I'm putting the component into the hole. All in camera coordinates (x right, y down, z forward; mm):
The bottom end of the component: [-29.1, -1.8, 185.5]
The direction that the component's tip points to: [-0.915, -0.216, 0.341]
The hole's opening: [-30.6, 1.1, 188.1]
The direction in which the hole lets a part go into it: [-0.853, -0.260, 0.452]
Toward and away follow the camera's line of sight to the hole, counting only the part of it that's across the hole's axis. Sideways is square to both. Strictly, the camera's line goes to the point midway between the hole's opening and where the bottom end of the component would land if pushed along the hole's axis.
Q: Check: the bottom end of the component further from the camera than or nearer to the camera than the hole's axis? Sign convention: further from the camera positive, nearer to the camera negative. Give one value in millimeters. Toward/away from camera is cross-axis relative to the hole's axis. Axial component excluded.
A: -2
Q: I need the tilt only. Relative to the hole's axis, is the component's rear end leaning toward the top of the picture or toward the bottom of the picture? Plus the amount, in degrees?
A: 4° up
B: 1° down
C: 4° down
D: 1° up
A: A
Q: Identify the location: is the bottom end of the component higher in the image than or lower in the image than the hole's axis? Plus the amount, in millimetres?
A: higher, 3 mm
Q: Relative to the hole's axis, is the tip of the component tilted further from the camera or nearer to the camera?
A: nearer
